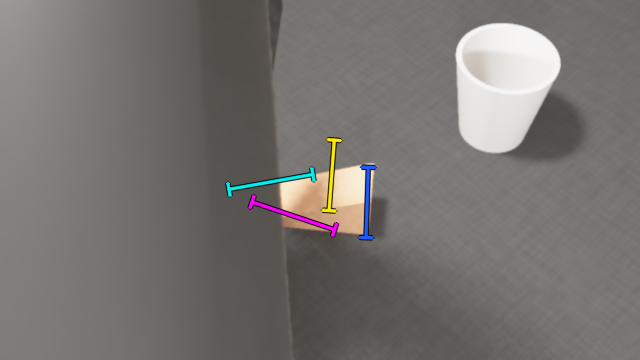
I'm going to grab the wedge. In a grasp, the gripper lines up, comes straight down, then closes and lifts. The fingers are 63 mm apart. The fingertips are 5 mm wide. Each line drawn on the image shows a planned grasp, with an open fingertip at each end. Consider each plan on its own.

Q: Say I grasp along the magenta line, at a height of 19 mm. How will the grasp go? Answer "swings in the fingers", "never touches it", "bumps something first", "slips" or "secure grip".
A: never touches it

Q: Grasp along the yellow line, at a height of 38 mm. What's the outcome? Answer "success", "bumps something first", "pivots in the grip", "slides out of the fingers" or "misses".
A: misses

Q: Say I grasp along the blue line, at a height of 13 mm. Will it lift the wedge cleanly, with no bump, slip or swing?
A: Yes
